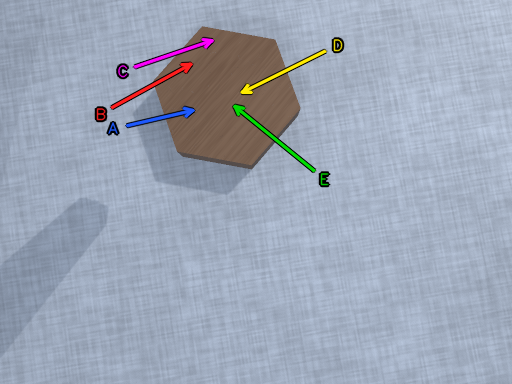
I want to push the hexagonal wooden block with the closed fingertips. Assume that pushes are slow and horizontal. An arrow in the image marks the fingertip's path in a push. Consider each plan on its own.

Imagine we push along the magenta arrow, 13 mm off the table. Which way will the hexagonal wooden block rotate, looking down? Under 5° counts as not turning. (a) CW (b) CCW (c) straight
a

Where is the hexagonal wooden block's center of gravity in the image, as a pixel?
[227, 99]

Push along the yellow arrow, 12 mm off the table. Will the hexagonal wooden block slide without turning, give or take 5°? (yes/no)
yes

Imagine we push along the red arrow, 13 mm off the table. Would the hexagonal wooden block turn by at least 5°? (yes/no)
yes
